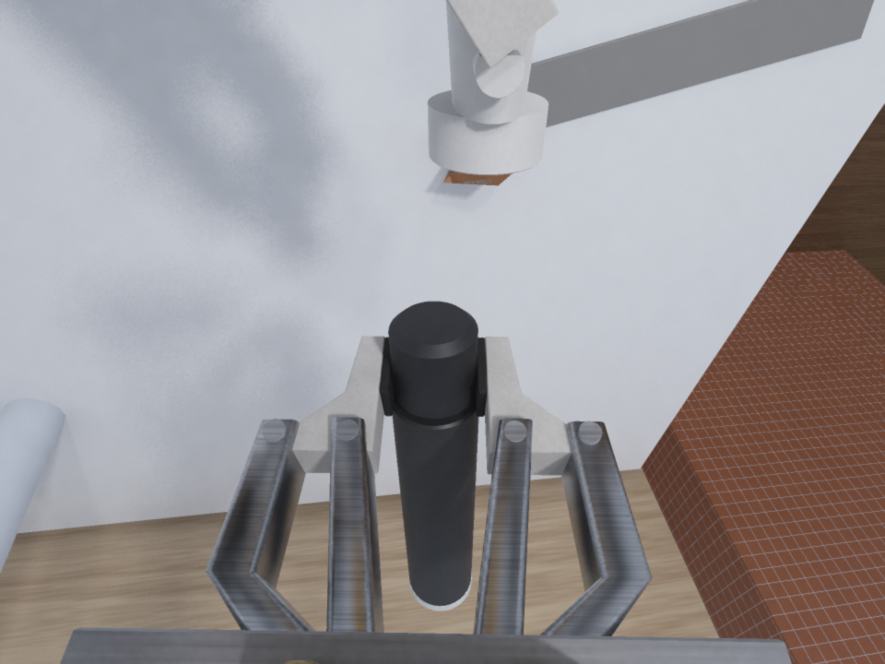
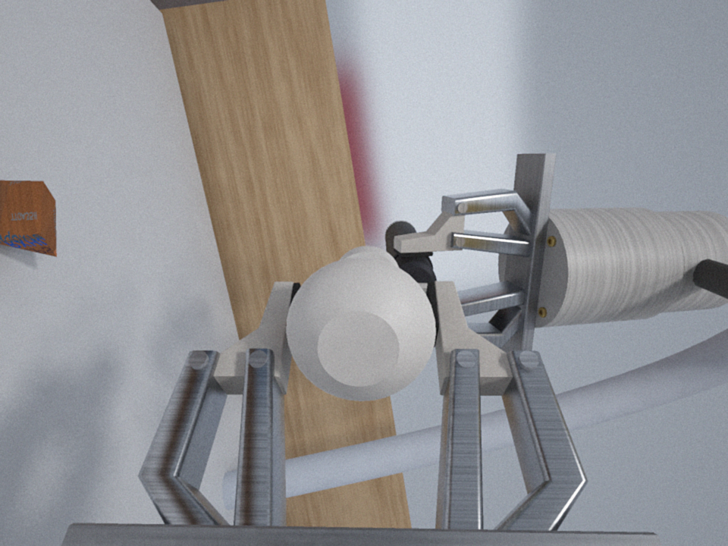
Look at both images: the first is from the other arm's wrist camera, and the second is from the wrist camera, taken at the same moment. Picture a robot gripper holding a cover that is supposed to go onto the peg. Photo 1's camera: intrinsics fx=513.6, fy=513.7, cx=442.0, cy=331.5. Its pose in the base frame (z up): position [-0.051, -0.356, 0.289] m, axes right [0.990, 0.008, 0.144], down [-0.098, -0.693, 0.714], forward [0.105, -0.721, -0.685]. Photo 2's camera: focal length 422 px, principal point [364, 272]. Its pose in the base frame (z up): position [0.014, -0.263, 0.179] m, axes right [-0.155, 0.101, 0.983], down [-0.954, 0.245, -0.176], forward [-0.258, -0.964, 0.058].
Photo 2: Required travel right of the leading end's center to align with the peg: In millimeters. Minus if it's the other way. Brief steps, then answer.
Leading end at [367, 278], peg at [414, 284]
Gap along the axis ≈ 29.6 mm
Pushed straight on, it lands at [369, 259]
Its miss has a component of 42.1 px left
Scale that way ≈ 2.34 px/mm
Offset = 42.1 / 2.34 = 18.0 mm
So: 18.0
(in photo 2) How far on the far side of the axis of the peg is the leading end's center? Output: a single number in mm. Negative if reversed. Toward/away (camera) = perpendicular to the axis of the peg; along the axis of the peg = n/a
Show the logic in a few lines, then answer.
Photo 2: leading end at [367, 278], peg at [414, 284]
Photo 1: leading end at [485, 154], peg at [433, 321]
Let g be the gap along the axis, d the offset away from photo 2's camera, and s the offset to the right in photo 2
s ≈ -18.0 mm
In photo 2 it looks -6.6 mm out along the axis: 0.3 g + 0.94 d + 0.15 s = -6.6
In photo 1 it looks 35.1 mm out along the axis: 0.8 g - 0.05 d - 0.6 s = 35.1
Solving: g = 29.5 mm, d = -13.6 mm
So: -13.6
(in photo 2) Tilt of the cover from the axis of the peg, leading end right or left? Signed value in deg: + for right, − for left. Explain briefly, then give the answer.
Leading end at [367, 278]
50 mm back along its center line: [360, 334]
If it were straight, that would be at [362, 335]
The difference has a component of 1.7 px left
At about 4.07 px/mm, that's 1.7 / 4.07 = 0.4 mm
Its back end leans asin(0.4 / 50) = 0° that way
So: 0
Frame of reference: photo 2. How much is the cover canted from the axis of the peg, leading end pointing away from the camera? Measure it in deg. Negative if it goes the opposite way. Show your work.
If it were straight, the cover would be seen about 16° from end-on
It's seen about 16° from end-on
Its back end leans 16 - 16 = 0°
So: 0
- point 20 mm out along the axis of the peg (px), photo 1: [430, 239]
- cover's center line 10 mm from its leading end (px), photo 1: [487, 104]
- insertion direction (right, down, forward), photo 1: [0.01, 0.78, 0.62]
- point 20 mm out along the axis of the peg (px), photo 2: [418, 300]
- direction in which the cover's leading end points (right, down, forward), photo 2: [0.04, -0.26, 0.96]
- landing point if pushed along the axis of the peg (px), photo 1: [480, 273]
